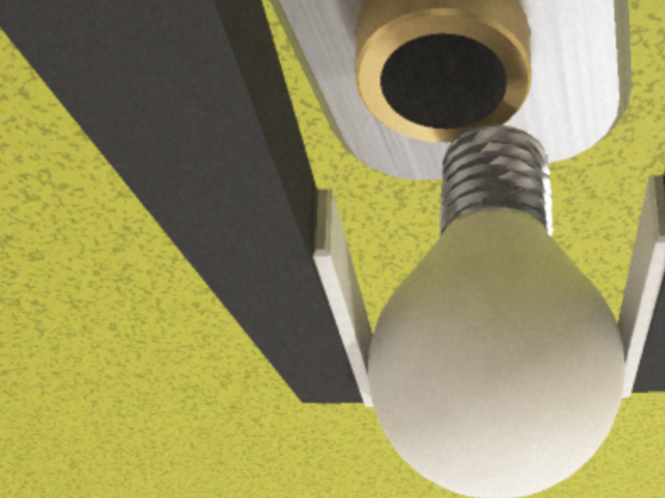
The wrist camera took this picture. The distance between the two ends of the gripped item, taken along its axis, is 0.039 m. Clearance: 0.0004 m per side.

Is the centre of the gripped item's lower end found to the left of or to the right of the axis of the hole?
Right
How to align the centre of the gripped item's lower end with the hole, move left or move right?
Left
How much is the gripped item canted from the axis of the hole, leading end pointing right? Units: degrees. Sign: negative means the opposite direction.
1.5
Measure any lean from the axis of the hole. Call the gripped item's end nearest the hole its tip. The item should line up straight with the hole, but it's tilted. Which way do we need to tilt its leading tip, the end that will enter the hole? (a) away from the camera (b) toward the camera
b
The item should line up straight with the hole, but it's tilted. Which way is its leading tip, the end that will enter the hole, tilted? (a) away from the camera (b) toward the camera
a
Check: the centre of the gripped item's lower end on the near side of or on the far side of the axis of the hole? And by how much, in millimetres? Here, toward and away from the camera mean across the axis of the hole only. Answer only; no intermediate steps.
9 mm to the far side
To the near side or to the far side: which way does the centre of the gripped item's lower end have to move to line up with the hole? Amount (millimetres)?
9 mm to the near side
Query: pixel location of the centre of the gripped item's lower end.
(495, 163)
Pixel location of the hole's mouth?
(443, 84)
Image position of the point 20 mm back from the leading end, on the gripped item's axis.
(495, 313)
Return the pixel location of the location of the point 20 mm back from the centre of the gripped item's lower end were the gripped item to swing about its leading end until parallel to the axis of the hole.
(500, 323)
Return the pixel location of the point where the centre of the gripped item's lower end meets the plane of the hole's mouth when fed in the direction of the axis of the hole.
(494, 147)
